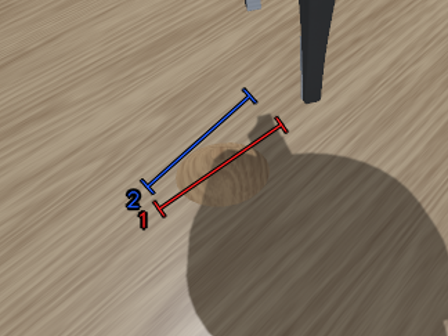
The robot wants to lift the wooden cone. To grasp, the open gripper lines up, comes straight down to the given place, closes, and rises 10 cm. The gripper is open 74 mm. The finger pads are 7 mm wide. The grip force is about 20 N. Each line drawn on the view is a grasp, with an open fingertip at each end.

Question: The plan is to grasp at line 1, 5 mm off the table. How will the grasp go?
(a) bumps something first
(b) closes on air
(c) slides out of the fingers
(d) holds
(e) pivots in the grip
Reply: c
